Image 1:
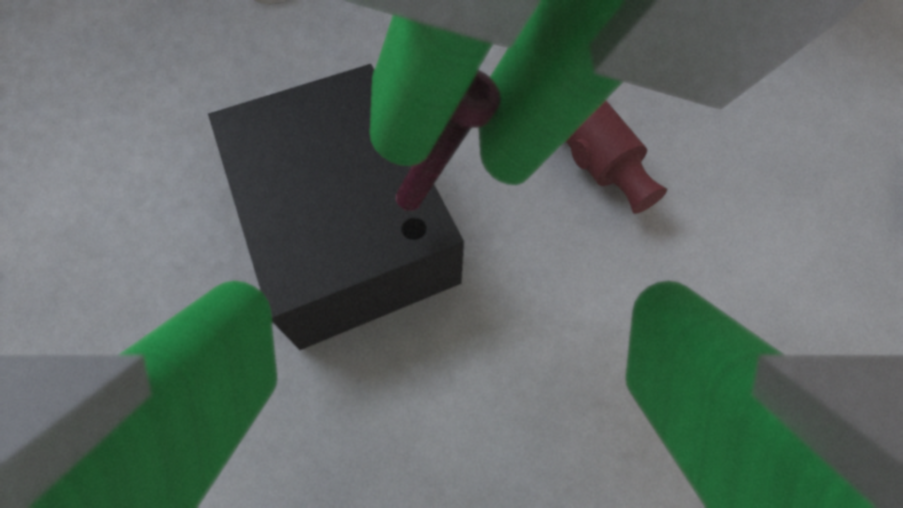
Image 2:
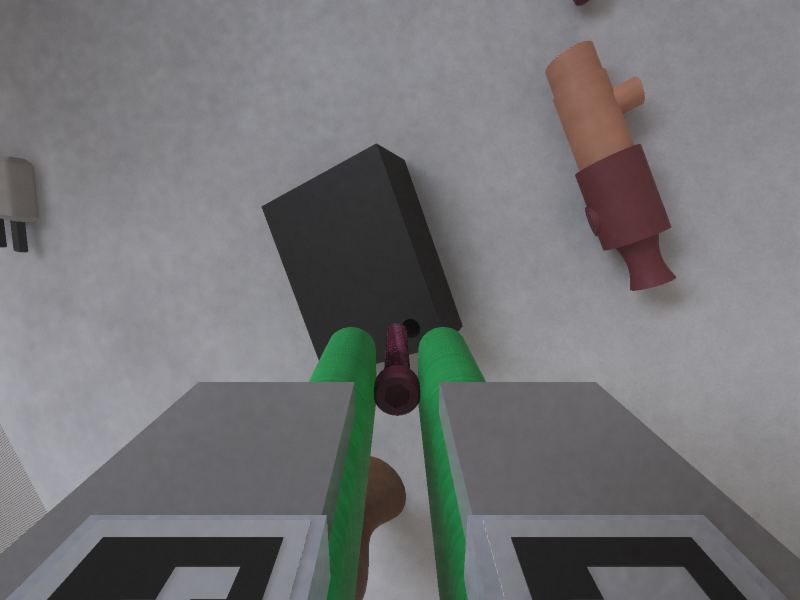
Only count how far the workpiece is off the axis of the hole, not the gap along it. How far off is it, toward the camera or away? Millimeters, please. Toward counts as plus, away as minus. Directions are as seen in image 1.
-1.5 mm
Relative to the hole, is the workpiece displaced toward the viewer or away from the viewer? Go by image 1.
Away from the viewer
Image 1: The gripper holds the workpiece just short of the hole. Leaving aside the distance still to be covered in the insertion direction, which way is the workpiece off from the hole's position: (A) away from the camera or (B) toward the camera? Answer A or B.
A
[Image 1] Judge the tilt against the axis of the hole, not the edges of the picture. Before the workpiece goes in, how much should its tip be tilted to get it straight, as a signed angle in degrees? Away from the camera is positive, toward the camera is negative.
-6°
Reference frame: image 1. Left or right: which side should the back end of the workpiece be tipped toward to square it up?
Left
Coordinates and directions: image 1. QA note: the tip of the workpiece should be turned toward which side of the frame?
Right
